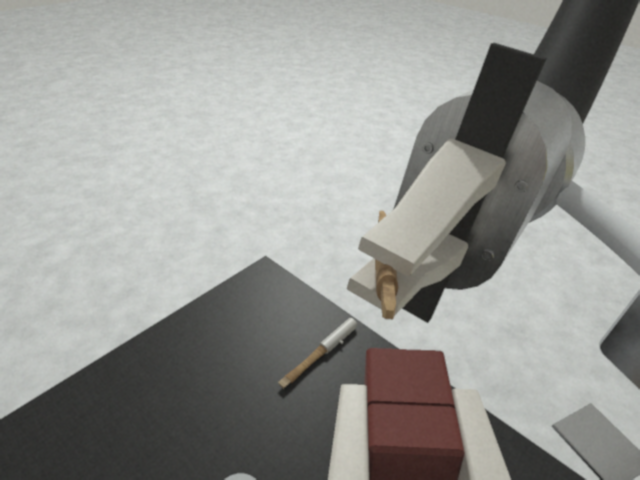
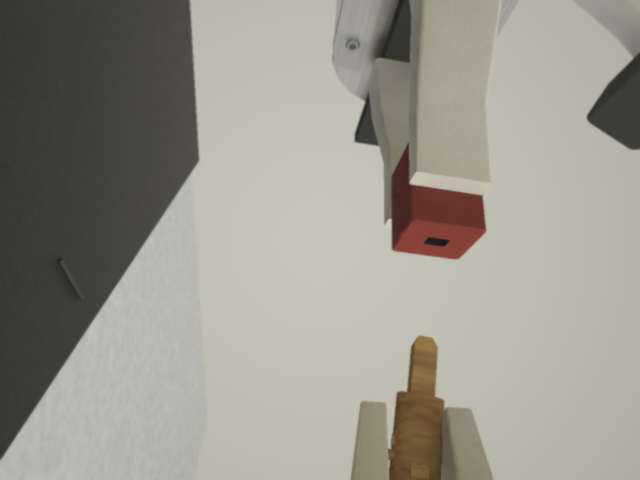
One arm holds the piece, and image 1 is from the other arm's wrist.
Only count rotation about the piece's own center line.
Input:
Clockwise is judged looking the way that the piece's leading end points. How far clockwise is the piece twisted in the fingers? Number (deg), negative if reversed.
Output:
9

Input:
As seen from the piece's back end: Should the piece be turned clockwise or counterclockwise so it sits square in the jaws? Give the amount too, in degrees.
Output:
counterclockwise, 9°

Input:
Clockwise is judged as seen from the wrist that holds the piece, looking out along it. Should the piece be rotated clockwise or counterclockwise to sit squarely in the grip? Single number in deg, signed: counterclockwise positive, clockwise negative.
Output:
9
